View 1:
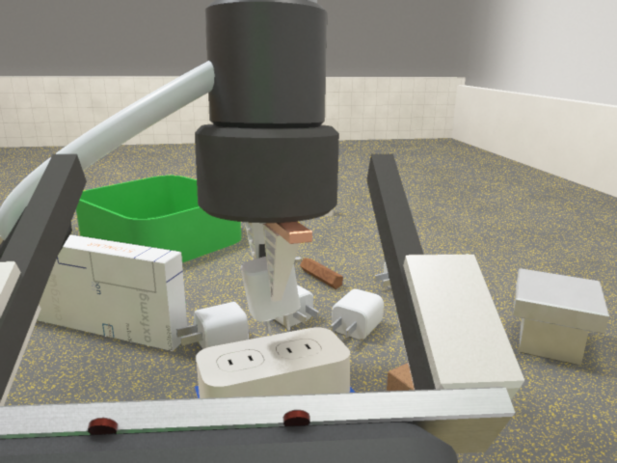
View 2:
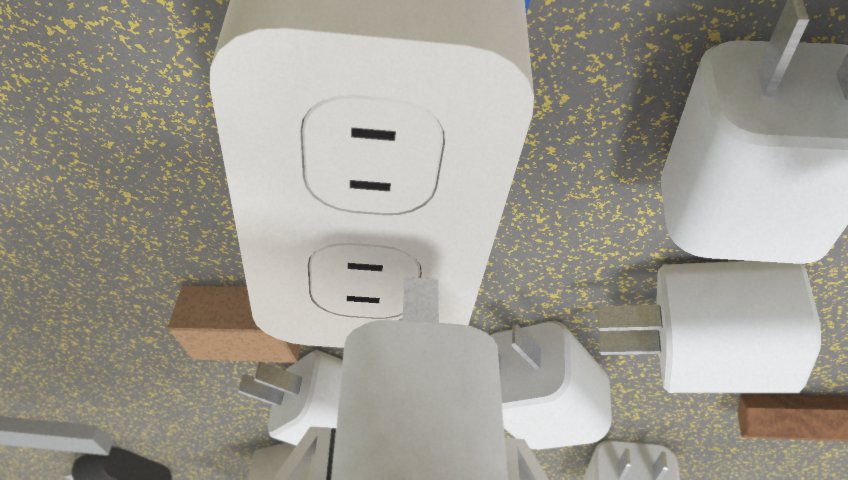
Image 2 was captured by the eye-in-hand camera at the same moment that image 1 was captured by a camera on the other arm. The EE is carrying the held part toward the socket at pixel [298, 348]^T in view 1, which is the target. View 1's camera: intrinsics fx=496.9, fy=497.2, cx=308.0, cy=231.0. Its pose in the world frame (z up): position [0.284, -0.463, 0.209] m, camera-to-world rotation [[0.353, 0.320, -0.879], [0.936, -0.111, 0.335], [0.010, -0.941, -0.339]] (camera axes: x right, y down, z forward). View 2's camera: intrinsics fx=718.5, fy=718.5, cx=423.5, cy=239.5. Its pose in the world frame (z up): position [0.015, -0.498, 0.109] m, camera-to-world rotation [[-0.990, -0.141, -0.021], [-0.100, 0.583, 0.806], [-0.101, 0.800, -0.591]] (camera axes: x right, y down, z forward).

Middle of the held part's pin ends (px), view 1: [278, 331]
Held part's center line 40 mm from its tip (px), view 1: [268, 275]
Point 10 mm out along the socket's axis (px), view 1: [298, 334]
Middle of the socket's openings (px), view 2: [364, 283]
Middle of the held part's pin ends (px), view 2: [417, 300]
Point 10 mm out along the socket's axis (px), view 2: [360, 326]
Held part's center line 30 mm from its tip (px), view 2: [415, 445]
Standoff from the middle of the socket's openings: 9.1 mm
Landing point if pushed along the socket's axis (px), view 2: [418, 261]
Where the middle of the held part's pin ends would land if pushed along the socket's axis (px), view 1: [279, 343]
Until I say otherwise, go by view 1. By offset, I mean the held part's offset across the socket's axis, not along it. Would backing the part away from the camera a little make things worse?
Yes
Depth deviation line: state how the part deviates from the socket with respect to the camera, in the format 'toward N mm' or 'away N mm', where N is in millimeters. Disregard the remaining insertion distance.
away 7.1 mm
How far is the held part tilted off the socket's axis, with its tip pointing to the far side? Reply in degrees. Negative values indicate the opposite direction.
2.1
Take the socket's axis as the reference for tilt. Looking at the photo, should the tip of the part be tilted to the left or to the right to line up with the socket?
To the left.
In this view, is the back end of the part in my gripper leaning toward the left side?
Yes
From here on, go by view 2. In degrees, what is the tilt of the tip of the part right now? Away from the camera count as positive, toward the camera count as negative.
+7.4°
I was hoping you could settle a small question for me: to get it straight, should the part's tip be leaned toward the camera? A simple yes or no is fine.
Yes
